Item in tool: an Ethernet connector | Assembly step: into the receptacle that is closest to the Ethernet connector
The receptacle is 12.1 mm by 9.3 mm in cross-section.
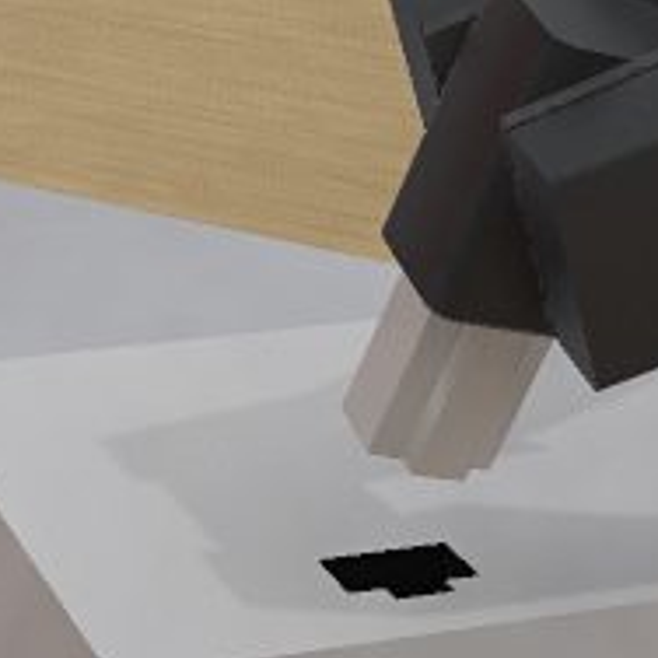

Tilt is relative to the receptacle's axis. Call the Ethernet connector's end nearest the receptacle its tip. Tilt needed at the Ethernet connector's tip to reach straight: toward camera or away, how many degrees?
Toward, 6.8°
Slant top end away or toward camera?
away
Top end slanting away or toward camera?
toward
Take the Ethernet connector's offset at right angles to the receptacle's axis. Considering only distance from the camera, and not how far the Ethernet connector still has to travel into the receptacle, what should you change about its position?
Move it farther from the camera
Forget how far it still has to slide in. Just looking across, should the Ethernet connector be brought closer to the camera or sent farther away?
farther away
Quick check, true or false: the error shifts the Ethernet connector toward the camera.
True
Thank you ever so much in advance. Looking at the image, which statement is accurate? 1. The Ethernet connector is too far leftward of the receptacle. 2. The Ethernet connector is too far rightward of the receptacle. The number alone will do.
2
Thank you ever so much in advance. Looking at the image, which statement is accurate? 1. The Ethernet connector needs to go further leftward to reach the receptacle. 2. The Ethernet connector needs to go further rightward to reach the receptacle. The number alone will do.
1
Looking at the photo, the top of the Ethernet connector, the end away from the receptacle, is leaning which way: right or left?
right
